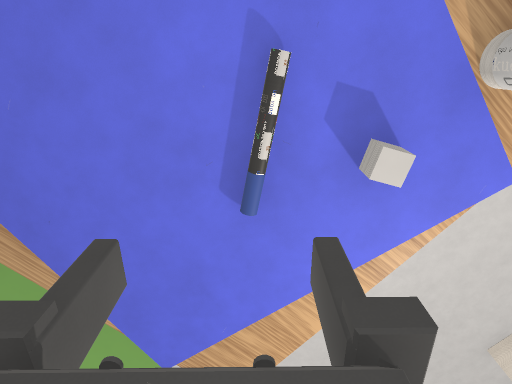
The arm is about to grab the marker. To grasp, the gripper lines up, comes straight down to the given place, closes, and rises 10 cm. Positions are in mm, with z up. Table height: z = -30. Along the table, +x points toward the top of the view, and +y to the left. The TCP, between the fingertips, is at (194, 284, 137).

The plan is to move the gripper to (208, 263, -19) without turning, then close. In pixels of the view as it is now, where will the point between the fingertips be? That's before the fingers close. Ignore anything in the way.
(262, 140)

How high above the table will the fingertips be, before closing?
11 mm

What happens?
It slips out of the fingers as they lift.
